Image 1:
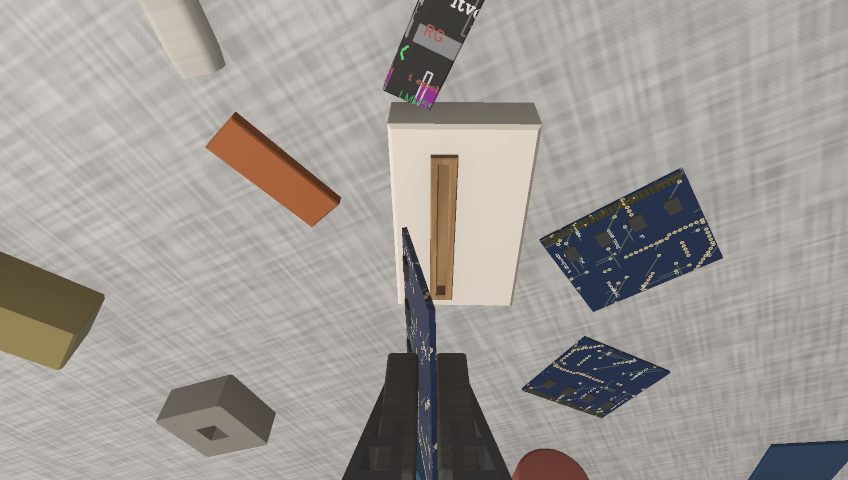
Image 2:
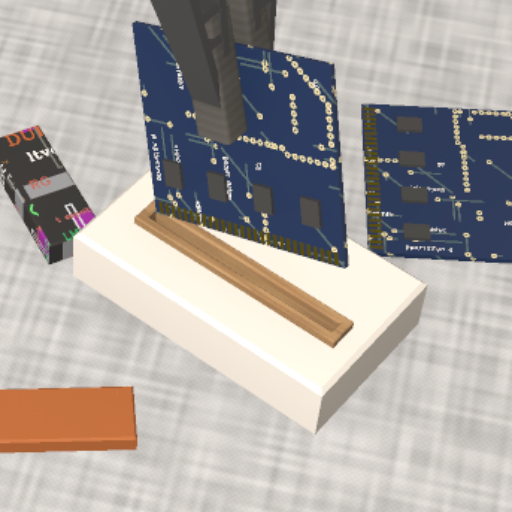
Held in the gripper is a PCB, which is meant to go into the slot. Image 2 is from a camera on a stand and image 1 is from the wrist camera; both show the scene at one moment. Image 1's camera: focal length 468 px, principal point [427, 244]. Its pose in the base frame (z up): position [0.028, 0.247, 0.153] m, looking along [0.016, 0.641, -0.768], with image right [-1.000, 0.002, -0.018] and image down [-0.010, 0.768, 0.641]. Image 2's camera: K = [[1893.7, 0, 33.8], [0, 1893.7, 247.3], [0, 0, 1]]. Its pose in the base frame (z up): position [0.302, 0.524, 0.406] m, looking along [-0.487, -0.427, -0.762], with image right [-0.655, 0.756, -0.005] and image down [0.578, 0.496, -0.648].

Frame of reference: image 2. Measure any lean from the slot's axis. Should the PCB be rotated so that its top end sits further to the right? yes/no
yes
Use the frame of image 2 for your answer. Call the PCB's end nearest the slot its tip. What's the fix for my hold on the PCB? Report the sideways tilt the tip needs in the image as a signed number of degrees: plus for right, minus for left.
-11.1°
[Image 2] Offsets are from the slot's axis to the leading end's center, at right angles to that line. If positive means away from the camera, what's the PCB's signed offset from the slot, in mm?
-14.0 mm
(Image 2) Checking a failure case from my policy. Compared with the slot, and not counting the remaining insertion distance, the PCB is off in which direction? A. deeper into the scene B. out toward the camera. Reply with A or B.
B
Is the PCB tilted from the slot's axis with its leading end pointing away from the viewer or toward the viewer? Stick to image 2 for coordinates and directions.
toward
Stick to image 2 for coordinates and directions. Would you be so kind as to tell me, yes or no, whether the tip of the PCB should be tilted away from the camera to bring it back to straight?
Yes
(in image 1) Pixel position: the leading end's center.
[408, 311]
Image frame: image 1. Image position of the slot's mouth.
[442, 238]
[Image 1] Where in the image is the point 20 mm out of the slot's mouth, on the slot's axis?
[443, 276]
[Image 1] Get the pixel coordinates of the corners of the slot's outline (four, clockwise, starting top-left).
[439, 166], [449, 166], [445, 296], [437, 296]
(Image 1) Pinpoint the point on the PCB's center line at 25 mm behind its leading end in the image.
[417, 353]
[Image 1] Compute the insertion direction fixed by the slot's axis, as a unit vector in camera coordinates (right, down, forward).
[0.02, -0.64, 0.77]
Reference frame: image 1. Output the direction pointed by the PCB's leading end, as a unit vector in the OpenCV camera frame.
[-0.15, -0.35, 0.93]
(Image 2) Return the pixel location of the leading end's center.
[248, 238]
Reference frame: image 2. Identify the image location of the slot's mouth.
[241, 267]
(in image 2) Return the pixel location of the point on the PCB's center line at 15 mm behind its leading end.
[243, 185]
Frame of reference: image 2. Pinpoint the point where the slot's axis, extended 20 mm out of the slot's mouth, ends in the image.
[247, 217]
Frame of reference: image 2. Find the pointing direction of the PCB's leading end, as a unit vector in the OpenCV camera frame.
[0.14, 0.86, 0.49]
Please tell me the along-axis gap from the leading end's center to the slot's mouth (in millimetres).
28.1
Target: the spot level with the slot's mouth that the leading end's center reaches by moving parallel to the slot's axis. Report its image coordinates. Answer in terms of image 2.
[240, 309]
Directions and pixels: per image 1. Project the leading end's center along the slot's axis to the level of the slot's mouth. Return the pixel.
[411, 254]
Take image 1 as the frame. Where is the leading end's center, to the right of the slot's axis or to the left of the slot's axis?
left
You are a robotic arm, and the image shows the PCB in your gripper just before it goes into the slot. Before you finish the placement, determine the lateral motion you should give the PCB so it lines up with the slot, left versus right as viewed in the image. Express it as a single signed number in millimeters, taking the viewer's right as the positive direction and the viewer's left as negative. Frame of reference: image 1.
+11.3 mm
